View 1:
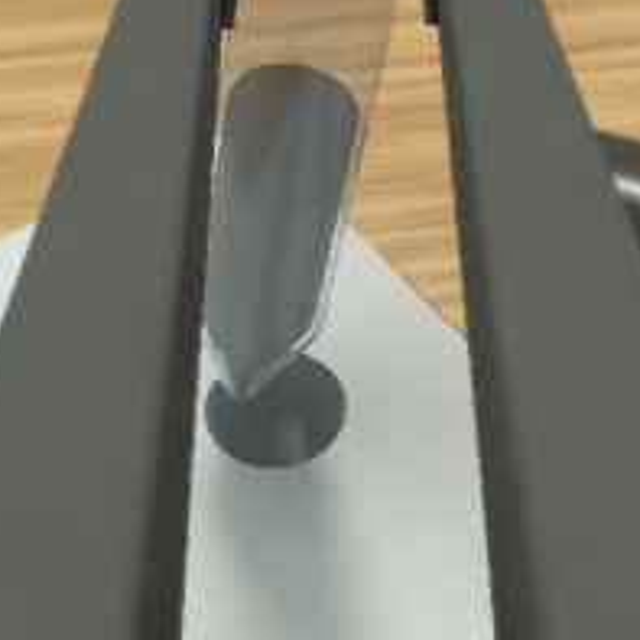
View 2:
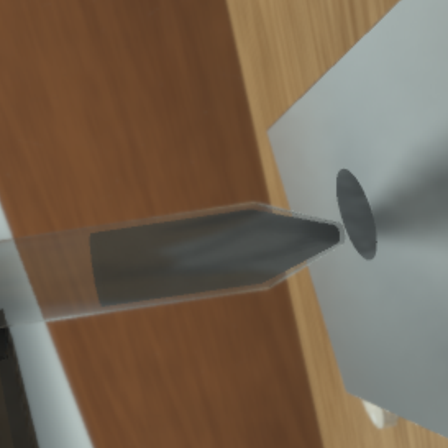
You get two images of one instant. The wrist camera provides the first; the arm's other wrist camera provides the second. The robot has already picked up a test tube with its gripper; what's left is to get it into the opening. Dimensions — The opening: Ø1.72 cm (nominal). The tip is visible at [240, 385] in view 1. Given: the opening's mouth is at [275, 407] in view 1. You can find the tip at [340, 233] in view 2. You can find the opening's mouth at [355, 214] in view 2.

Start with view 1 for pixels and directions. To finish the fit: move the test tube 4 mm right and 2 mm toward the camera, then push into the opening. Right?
Not yet. Swing the test tube's rear end 9° left and 2° away from the camera, pivoting on its tip. Then make that move, and slide it straight in.
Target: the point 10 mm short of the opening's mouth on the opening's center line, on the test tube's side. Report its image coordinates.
[273, 350]
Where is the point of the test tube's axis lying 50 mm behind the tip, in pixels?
[299, 73]
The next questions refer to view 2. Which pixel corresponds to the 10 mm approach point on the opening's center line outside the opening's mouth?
[299, 229]
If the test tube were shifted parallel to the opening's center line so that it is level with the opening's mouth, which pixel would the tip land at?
[354, 229]
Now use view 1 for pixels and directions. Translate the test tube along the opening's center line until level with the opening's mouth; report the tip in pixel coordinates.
[241, 398]
